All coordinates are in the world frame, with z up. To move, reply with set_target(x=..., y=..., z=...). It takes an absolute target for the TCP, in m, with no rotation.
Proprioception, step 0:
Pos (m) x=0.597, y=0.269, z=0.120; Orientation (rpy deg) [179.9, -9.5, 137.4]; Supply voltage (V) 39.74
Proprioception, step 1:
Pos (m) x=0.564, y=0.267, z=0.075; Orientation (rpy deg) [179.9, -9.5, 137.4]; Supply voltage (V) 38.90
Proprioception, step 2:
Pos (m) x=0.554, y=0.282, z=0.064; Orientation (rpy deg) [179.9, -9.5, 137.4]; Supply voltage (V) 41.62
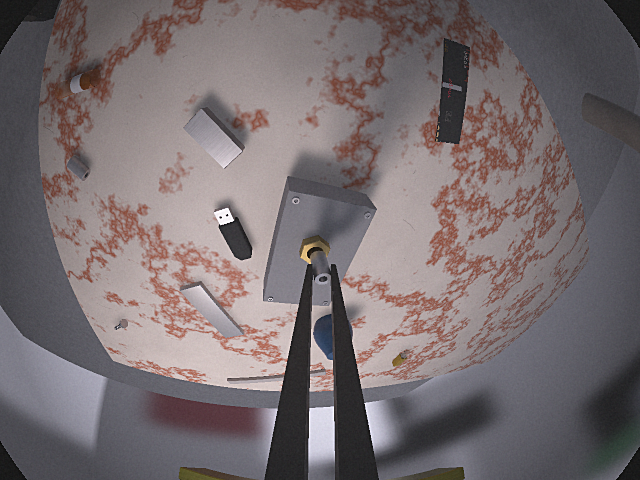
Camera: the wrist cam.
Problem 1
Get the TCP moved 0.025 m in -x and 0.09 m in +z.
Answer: set_target(x=0.529, y=0.282, z=0.154)

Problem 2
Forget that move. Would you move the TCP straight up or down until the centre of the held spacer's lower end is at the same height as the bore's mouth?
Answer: set_target(x=0.554, y=0.282, z=0.063)
